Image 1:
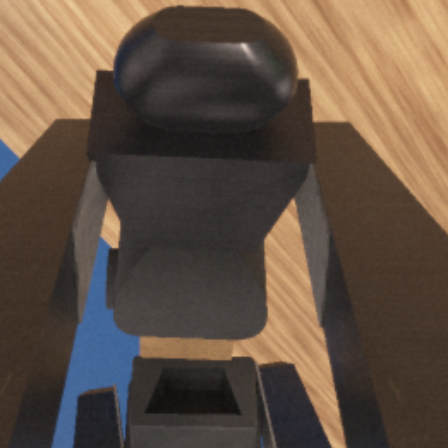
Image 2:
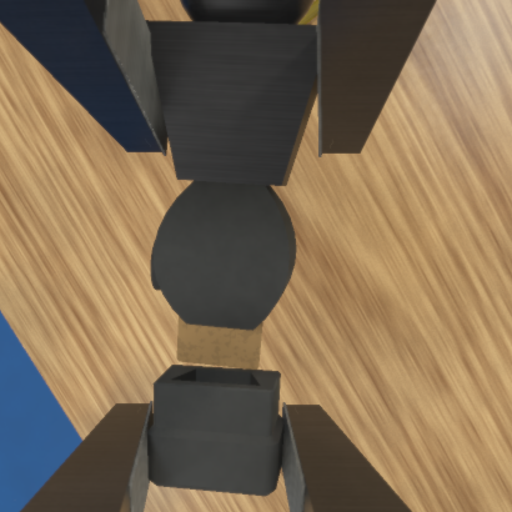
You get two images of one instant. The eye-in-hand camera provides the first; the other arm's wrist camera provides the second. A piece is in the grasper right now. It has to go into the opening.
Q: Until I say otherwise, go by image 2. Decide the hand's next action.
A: Swing the piece's back end 3 degrees left, pivoting on its leading end. Move the piece 12.1 mm toward the camera. Then guide it straight in.
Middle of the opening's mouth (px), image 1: (193, 390)
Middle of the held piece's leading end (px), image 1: (186, 338)
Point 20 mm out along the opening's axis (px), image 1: (193, 338)
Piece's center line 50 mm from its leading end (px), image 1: (197, 184)
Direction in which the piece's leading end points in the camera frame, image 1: [-0.04, 0.65, 0.76]
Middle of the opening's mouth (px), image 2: (219, 376)
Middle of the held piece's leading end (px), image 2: (221, 360)
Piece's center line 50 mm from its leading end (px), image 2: (236, 127)
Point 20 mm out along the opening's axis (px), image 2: (221, 283)
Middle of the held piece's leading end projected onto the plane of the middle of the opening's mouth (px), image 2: (220, 363)
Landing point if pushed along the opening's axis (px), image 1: (186, 340)
